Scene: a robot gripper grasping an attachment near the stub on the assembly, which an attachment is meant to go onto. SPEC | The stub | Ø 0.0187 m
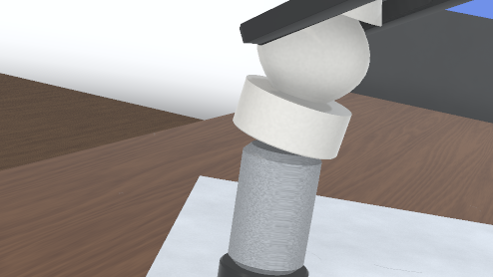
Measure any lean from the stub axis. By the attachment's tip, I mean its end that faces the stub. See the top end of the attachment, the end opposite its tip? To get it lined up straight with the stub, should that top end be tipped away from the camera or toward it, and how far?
Away from the camera, 2 degrees.
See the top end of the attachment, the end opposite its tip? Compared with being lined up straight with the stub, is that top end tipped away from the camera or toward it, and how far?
Toward the camera, 2 degrees.
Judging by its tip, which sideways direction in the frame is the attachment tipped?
Left
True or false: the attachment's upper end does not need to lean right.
true
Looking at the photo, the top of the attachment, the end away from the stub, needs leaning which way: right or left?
left
